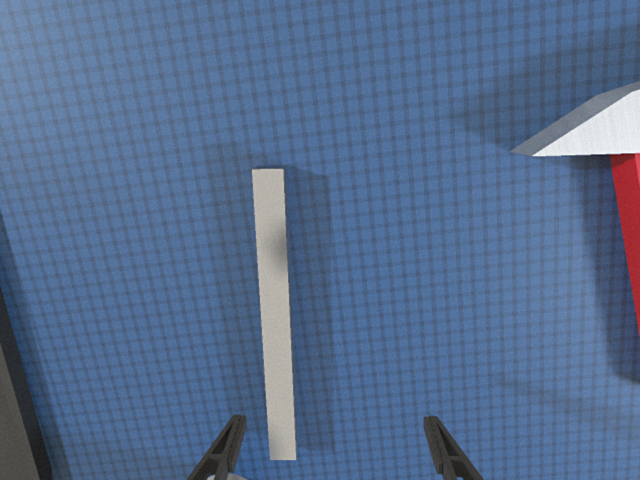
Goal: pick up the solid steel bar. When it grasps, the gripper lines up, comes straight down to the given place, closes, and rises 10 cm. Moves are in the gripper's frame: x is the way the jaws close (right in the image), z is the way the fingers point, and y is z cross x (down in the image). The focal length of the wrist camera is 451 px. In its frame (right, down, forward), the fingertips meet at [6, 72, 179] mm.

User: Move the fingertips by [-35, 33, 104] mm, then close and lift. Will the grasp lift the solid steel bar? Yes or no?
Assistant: Yes
